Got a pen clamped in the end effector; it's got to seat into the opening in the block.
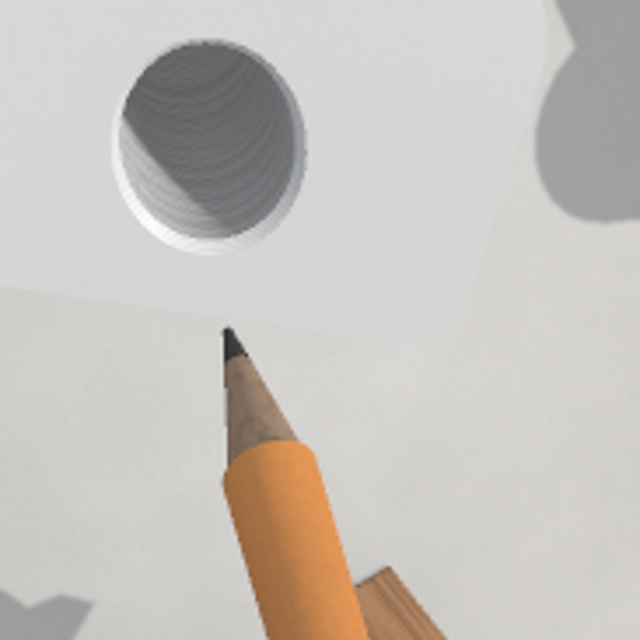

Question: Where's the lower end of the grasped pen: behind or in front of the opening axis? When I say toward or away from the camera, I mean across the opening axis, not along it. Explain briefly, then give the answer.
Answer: Leading end at [227, 330], opening at [210, 154]
Gap along the axis ≈ 16.3 mm
Pushed straight in, it lands at [201, 205]
Its miss has a component of 47.9 px away from the viewer
Scale that way ≈ 11.28 px/mm
Offset = 47.9 / 11.28 = 4.2 mm
So: Behind
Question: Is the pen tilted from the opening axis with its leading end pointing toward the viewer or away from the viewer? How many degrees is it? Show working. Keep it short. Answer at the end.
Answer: If it were straight, the pen would be seen about 38° from end-on
It's seen about 55° from end-on
Its rear end leans 55 - 38 = 17° away from the viewer, so its leading end points toward the viewer
So: Toward, 17°
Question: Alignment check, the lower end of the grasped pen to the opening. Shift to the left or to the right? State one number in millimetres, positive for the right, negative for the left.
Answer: +1.9
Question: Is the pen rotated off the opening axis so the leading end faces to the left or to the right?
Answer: Left
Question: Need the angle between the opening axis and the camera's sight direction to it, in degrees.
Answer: 34°
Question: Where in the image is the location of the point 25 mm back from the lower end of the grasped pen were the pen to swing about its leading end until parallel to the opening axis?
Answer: [271, 541]
